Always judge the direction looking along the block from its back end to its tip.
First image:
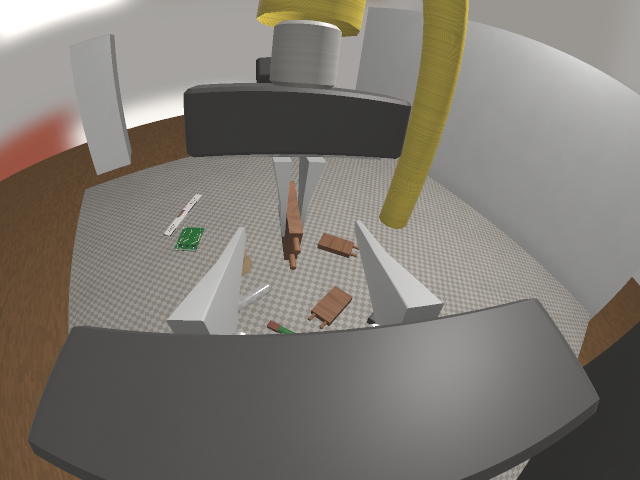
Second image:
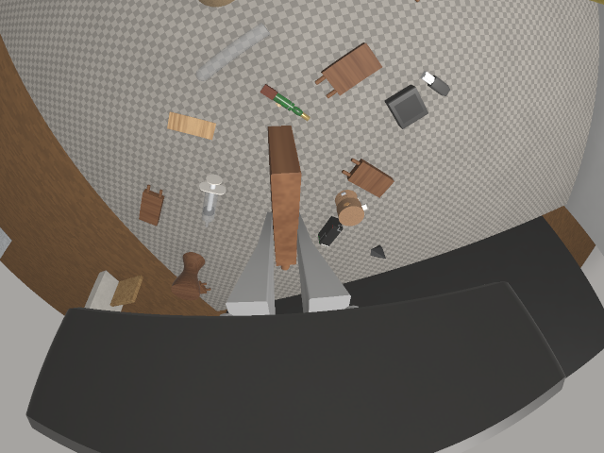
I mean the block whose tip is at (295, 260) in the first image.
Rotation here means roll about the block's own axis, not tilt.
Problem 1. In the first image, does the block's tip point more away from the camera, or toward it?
Toward

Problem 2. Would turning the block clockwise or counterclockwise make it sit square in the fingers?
Clockwise
